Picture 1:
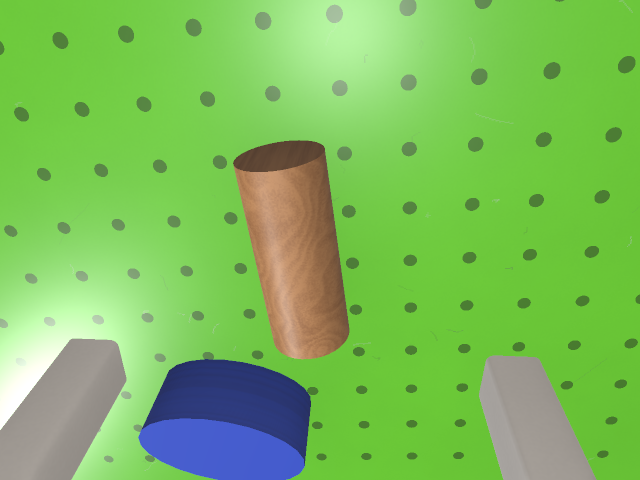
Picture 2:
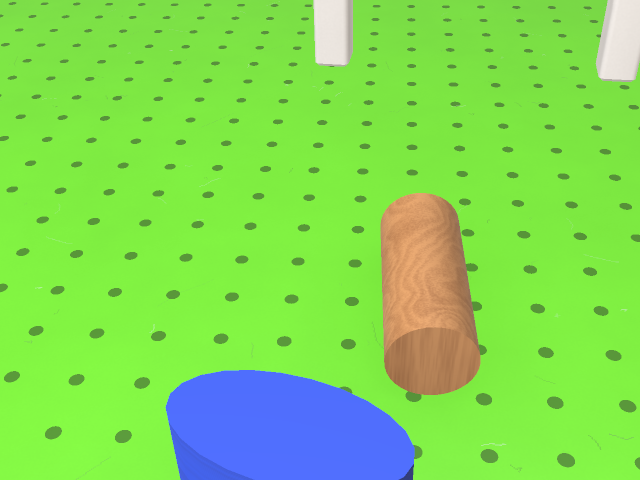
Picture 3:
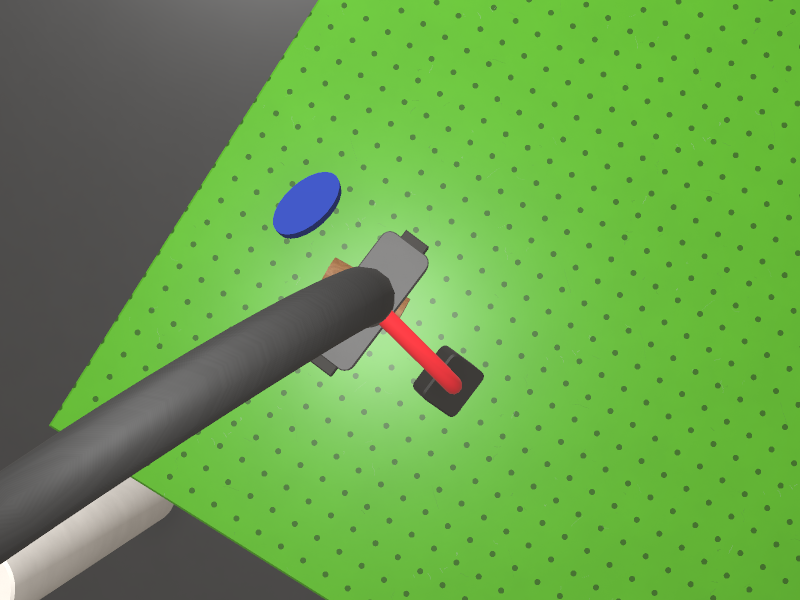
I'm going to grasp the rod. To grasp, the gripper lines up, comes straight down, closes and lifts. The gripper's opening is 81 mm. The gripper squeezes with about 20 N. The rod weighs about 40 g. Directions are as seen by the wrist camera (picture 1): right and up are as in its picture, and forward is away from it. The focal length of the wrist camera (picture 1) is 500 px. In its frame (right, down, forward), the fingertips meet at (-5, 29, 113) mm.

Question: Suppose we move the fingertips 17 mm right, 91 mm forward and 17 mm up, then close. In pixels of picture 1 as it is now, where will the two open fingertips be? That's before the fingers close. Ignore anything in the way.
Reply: (252, 266) and (451, 272)

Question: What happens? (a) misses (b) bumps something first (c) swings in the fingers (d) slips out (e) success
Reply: e

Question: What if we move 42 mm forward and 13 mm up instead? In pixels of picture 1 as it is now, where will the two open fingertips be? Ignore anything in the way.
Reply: (176, 286) and (437, 295)

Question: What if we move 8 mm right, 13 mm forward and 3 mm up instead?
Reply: (175, 334) and (496, 347)

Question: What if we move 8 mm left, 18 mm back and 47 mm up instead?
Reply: (50, 141) and (469, 148)
